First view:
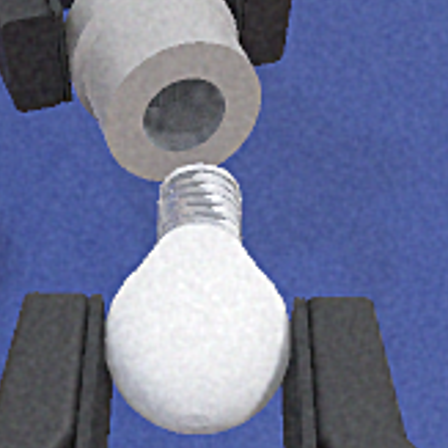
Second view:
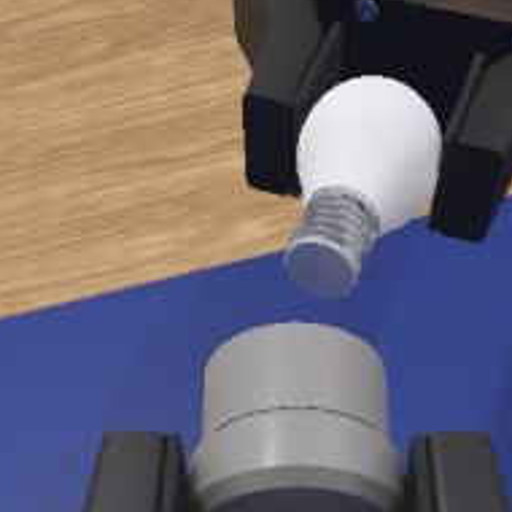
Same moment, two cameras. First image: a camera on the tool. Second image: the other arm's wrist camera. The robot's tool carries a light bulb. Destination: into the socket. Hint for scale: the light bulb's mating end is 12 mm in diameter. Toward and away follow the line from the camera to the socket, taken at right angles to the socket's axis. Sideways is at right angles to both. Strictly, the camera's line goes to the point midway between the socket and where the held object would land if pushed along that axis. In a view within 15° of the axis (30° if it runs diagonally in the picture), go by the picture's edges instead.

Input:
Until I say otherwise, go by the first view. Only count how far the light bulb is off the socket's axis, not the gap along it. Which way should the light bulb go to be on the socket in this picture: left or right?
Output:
right

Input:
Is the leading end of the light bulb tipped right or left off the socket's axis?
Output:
right

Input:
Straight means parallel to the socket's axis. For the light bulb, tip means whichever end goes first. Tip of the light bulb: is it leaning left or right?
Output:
Right.

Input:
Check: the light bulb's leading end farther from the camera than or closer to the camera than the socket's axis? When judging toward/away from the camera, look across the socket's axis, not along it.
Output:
closer

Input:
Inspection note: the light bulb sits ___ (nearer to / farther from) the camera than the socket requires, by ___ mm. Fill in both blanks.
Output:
Nearer to, 2.8 mm

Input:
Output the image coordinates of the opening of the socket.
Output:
[184, 116]

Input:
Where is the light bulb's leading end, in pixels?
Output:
[199, 192]

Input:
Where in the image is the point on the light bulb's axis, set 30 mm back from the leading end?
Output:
[197, 365]

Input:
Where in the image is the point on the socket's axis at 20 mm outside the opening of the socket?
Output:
[226, 200]

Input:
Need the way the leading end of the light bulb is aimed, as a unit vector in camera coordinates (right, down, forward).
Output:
[0.02, -0.84, 0.54]

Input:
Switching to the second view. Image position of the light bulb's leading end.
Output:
[319, 271]

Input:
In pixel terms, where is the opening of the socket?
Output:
[295, 381]

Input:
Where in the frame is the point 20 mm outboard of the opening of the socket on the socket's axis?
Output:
[294, 273]

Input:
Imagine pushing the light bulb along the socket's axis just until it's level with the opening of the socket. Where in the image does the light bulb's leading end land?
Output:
[322, 374]

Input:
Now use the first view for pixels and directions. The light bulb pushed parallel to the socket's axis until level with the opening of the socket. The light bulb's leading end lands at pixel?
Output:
[161, 112]

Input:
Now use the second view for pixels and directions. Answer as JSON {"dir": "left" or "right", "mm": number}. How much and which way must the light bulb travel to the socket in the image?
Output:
{"dir": "left", "mm": 3.8}
